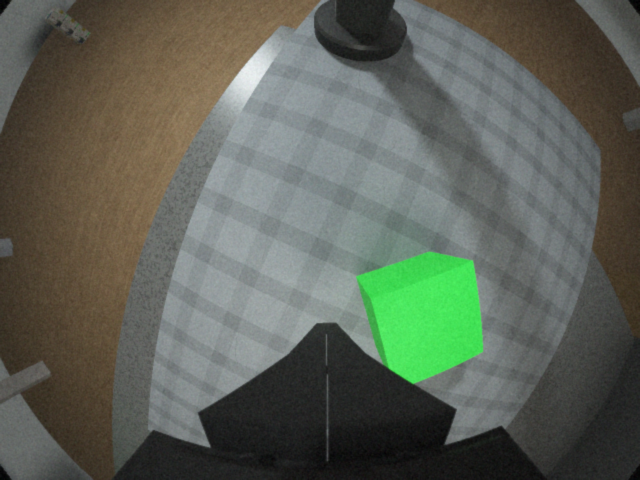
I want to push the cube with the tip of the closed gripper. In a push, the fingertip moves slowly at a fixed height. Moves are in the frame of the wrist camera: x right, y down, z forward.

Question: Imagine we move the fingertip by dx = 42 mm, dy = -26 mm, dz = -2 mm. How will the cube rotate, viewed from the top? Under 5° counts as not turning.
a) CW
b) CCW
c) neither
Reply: a
